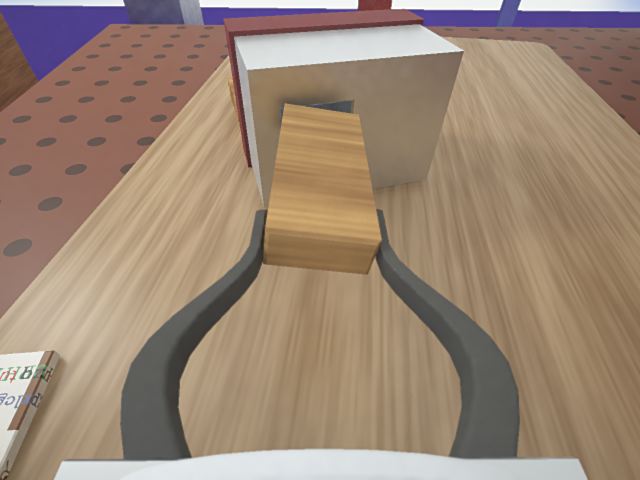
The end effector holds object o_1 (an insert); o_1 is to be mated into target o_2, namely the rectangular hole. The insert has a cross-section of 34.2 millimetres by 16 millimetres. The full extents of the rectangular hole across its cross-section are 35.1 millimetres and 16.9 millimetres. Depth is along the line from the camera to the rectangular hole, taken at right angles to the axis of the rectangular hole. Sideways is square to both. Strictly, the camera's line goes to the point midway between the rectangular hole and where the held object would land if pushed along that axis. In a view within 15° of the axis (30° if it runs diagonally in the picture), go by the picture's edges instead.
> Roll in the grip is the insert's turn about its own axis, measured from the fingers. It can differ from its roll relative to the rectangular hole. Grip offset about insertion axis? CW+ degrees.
+9°
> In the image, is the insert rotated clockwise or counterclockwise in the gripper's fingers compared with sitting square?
clockwise
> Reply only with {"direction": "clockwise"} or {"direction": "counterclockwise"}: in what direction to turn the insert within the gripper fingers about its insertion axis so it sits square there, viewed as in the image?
{"direction": "counterclockwise"}
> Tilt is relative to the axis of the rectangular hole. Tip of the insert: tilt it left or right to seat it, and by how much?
Left by 14°
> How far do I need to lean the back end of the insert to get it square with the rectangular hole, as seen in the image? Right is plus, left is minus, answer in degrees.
14°
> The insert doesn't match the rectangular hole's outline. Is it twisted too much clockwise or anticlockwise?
clockwise
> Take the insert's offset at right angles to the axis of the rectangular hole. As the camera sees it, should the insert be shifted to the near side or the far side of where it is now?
the far side
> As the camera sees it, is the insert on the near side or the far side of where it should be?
the near side
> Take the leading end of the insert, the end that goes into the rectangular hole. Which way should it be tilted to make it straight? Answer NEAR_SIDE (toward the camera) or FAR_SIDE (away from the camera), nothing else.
NEAR_SIDE
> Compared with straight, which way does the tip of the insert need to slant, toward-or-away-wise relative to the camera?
Toward the camera
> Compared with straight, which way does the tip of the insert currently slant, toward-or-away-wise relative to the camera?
Away from the camera
